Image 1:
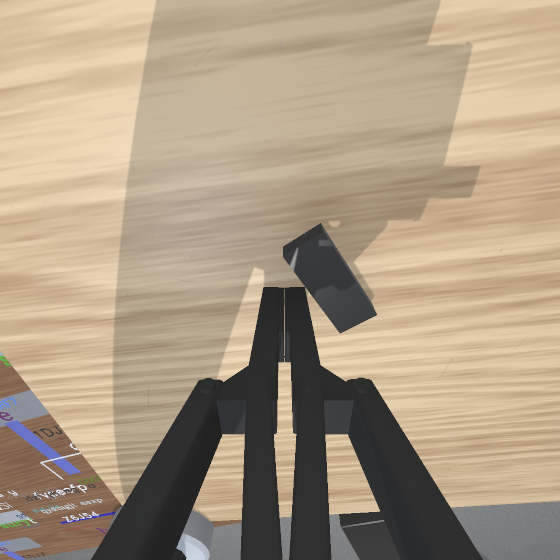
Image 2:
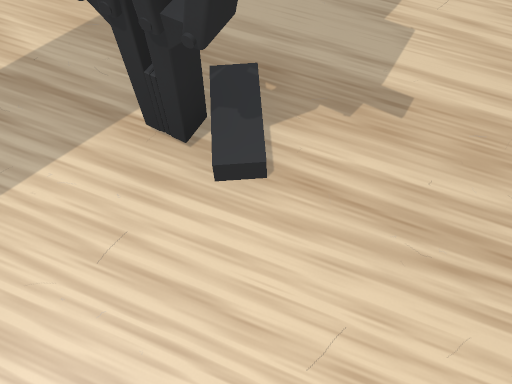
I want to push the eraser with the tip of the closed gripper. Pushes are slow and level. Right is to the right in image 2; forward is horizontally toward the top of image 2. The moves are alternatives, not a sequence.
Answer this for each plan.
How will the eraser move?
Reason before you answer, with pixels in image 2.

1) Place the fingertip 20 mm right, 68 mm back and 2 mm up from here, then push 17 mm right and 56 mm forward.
Center of mass: (237, 119)
Path: (219, 275) to (267, 139)
Looking along the push, its line passes 15 mm right of the center of mass.
Pushing on the right turns it counterclockwise.
Answer: It slides, and turns counterclockwise by about 20° (seen from above).

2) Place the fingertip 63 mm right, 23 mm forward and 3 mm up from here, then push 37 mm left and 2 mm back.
Center of mass: (237, 119)
Path: (330, 70) to (242, 76)
Looking along the push, its line passes 22 mm right of the center of mass.
Pushing on the right turns it counterclockwise.
Answer: It slides, and turns counterclockwise by about 30° (seen from above).

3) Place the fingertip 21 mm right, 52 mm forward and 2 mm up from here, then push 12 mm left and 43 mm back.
Center of mass: (237, 119)
Path: (232, 26) to (200, 100)
Looking along the push, its line passes 17 mm right of the center of mass.
Pushing on the right turns it counterclockwise.
Answer: It slides, and turns counterclockwise by about 25° (seen from above).
